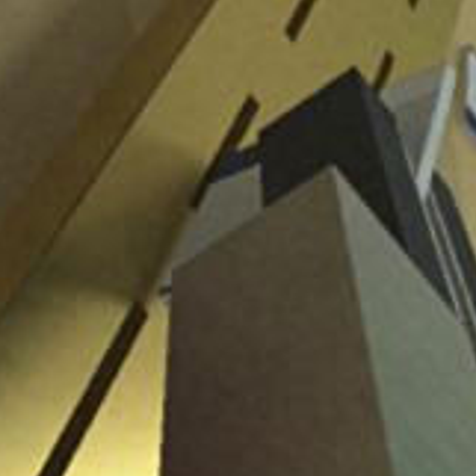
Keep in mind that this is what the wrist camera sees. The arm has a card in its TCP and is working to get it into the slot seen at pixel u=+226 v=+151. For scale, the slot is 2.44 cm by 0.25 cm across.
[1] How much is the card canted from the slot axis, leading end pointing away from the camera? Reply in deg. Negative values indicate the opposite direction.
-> 1
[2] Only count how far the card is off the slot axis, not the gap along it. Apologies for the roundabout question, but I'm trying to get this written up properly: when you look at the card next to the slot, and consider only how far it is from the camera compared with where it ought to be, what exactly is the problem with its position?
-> It's too close to the camera
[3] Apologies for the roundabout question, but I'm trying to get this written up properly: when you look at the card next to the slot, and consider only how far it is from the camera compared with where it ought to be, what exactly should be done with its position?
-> Move it farther from the camera
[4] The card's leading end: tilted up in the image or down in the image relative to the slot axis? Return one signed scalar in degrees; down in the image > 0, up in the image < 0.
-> 0
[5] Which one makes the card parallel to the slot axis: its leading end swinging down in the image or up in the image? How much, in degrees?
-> 0°
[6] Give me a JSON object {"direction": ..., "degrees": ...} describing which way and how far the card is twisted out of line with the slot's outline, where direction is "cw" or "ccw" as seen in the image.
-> {"direction": "ccw", "degrees": 3}
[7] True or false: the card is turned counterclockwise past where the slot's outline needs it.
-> True
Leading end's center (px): [196, 228]
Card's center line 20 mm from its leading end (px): [338, 173]
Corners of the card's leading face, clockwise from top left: [222, 157], [232, 169], [167, 310], [155, 297]
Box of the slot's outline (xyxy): [187, 91, 260, 219]
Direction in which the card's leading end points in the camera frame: [-0.77, 0.33, 0.54]
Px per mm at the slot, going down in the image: 8.0
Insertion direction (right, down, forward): [-0.78, 0.34, 0.53]
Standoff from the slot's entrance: 1.6 mm
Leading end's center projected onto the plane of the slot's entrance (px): [186, 233]
